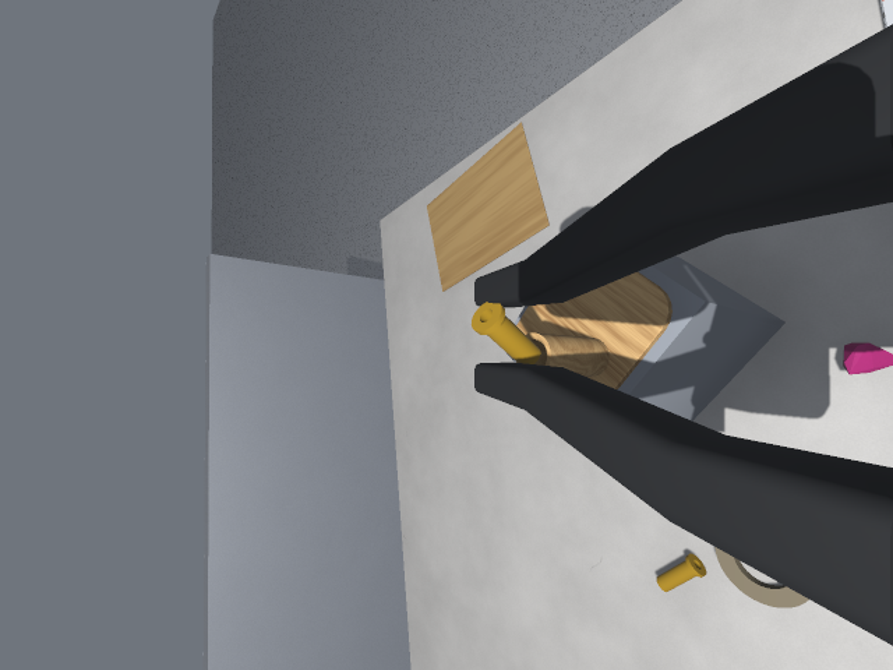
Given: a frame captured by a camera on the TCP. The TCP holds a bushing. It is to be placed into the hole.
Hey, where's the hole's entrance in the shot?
[532, 355]
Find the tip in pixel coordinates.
[529, 356]
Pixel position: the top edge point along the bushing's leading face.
[533, 345]
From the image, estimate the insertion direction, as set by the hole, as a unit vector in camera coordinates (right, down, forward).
[0.76, 0.05, 0.65]
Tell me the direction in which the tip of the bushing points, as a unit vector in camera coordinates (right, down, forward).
[0.64, 0.52, 0.56]
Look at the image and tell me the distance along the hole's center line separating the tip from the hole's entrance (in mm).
2.2
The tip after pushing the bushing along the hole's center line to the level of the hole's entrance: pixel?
[533, 356]
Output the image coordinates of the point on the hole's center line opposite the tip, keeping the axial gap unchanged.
[528, 355]
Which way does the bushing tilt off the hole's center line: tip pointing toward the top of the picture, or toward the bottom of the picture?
down
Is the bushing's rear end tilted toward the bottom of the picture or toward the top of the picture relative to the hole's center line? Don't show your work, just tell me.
up
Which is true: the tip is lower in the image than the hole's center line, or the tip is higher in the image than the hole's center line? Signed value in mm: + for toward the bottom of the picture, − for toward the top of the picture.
+0.4
